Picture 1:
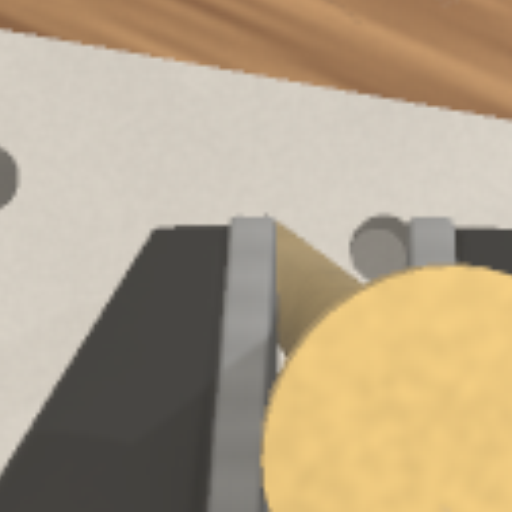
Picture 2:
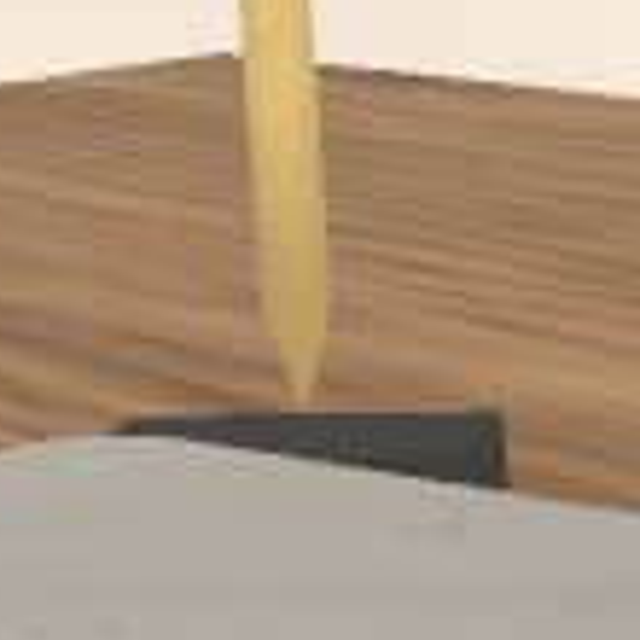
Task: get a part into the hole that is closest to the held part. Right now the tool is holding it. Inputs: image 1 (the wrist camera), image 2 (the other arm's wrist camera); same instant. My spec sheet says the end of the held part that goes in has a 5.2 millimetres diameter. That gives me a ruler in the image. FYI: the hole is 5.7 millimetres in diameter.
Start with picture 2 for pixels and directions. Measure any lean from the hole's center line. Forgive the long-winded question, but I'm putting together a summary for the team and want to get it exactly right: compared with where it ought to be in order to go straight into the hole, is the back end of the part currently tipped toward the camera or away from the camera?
Toward
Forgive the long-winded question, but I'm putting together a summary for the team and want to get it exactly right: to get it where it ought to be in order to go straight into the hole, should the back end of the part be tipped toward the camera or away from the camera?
Away
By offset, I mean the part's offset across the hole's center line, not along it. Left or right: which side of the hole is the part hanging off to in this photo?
left
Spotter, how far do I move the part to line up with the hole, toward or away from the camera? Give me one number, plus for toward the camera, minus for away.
+6.0 mm
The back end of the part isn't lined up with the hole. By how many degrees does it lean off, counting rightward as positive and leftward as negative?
+2°
